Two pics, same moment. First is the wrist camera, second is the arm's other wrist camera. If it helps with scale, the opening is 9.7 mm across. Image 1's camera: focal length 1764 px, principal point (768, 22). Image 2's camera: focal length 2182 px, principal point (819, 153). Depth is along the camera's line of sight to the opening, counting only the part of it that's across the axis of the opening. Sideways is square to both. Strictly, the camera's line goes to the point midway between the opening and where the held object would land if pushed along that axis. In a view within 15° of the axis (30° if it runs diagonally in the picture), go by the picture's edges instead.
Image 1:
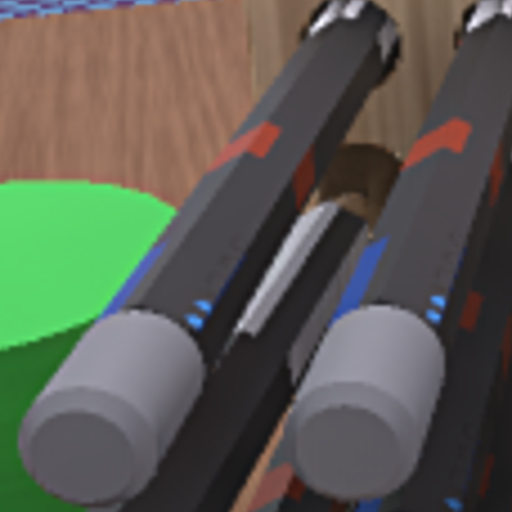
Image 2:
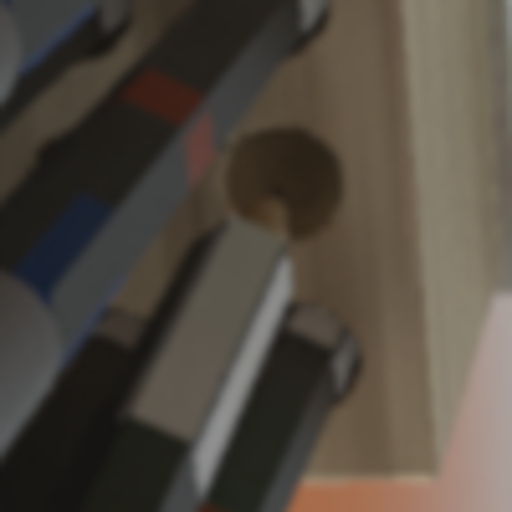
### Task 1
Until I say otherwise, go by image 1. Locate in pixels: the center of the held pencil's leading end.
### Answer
(362, 193)
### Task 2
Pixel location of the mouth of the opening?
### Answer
(363, 188)
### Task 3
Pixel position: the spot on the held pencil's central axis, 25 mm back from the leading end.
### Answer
(302, 288)
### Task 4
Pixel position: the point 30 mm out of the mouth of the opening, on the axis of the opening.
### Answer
(294, 323)
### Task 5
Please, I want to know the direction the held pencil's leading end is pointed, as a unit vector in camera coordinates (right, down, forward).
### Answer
[-0.01, -0.24, 0.97]
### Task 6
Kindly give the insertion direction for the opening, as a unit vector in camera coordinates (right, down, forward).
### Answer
[-0.02, -0.30, 0.95]
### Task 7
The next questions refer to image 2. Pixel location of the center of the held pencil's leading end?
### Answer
(276, 192)
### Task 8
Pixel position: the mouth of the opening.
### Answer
(282, 184)
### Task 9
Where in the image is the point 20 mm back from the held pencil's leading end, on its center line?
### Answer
(221, 304)
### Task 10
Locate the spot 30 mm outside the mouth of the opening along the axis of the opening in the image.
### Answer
(191, 334)
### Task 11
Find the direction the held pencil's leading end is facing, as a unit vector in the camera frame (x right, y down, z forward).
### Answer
[-0.03, -0.39, 0.92]
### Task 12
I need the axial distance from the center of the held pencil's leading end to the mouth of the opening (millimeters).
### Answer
1.6
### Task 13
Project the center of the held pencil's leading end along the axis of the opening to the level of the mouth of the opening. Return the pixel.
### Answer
(280, 185)
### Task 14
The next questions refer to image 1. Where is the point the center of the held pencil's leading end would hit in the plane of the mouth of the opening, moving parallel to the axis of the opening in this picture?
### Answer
(365, 187)
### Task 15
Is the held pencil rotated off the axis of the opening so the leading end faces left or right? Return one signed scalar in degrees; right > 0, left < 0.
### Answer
2
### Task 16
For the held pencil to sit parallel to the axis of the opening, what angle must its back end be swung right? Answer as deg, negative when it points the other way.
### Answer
2
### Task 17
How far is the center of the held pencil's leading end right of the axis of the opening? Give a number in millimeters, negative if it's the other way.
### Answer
0.1
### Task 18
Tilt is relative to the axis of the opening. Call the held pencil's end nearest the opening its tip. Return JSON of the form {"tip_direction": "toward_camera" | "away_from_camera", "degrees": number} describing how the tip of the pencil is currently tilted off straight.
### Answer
{"tip_direction": "away_from_camera", "degrees": 3}
